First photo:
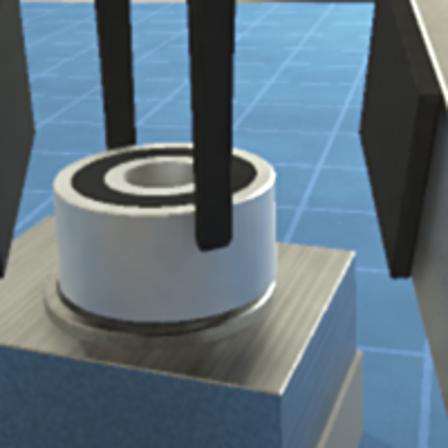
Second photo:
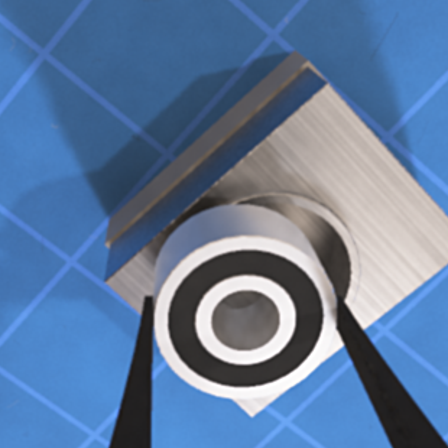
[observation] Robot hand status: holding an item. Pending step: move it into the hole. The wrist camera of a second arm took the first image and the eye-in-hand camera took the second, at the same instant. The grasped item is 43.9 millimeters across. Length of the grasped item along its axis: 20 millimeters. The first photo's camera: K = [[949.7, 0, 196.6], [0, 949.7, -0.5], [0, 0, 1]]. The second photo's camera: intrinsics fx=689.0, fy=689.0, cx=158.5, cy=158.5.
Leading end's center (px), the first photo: (168, 270)
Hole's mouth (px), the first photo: (159, 278)
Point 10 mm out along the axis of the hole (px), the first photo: (157, 233)
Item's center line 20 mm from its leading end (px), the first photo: (164, 175)
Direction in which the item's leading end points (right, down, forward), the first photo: [0.04, 0.99, 0.14]
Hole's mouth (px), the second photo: (271, 277)
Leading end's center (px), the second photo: (235, 281)
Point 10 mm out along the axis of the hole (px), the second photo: (277, 295)
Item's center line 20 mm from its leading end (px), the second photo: (245, 320)
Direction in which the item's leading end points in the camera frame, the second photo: [-0.01, -0.30, 0.95]
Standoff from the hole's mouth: 6 mm
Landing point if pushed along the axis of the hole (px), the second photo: (233, 270)
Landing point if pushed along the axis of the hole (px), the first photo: (169, 300)
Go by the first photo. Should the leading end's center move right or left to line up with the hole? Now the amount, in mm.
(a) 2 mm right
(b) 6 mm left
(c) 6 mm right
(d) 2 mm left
d
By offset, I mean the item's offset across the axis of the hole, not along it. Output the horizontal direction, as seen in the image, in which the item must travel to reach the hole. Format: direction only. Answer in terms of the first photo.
left
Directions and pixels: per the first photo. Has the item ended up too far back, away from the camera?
No
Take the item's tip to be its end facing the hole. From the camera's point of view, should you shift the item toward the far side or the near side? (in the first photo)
The far side
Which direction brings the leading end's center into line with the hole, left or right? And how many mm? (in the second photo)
Right, 9 mm
